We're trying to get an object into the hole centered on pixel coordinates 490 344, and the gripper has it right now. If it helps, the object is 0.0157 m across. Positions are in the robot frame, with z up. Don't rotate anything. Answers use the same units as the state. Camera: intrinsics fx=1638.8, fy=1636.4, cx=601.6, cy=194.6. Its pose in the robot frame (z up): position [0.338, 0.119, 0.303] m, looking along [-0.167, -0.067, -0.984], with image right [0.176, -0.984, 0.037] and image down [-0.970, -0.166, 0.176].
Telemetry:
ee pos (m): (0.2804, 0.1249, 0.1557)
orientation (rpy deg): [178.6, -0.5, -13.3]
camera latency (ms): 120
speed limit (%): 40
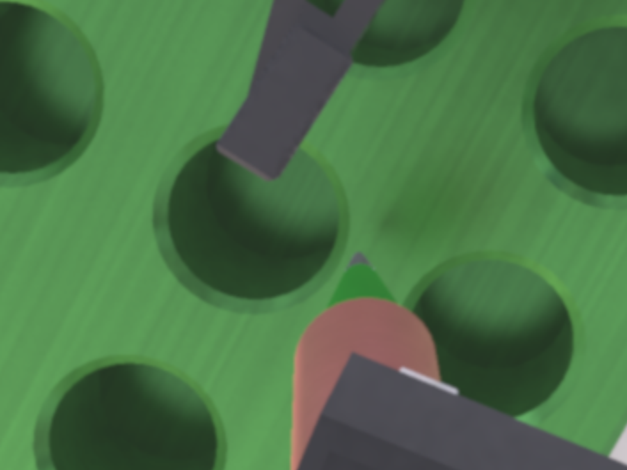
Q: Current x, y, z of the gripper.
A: (0.2804, 0.1249, 0.1557)

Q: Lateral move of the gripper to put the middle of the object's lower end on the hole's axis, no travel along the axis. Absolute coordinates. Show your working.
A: Now at (0.2804, 0.1249, 0.1557)
Move by (-0.0119, -0.0192, 0.0000)
x: 0.2804 - 0.0119 = 0.2685
y: 0.1249 - 0.0192 = 0.1057
z: 0.1557 + 0.0000 = 0.1557
So: (0.2685, 0.1057, 0.1557)

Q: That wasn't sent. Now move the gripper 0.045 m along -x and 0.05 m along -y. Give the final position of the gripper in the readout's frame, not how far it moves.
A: (0.2354, 0.0749, 0.1557)
